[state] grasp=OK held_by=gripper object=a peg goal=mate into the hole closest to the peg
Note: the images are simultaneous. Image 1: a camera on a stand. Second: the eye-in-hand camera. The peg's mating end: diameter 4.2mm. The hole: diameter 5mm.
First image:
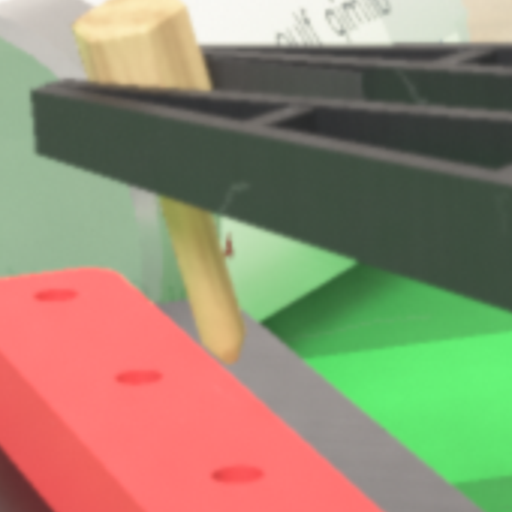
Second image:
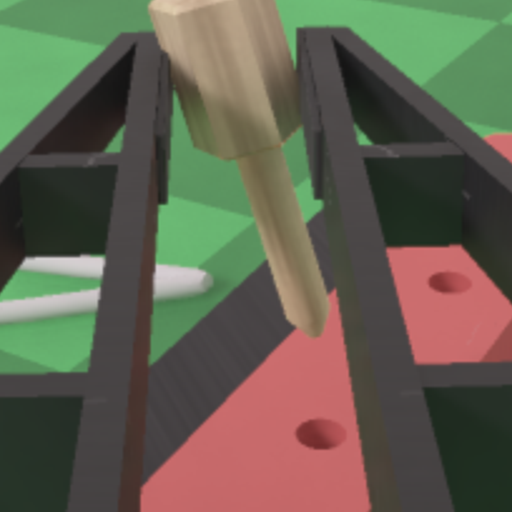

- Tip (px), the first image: [231, 360]
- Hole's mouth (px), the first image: [237, 474]
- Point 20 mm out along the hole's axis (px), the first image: [229, 268]
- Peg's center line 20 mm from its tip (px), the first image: [173, 166]
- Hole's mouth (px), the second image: [321, 433]
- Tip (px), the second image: [315, 334]
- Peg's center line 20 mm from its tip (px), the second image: [255, 143]
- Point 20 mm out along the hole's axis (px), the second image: [320, 252]
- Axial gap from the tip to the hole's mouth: 11 mm
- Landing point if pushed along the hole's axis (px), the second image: [316, 435]
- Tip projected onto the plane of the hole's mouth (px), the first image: [236, 476]
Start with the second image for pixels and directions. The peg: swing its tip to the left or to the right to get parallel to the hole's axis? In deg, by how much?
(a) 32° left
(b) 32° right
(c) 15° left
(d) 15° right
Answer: c
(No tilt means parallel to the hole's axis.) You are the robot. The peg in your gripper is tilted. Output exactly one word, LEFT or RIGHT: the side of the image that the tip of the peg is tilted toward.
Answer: RIGHT
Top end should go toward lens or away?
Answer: toward
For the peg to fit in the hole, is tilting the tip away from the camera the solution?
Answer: Yes
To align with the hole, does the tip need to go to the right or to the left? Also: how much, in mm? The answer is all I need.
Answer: 0 mm
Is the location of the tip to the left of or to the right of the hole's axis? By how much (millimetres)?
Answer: 0 mm
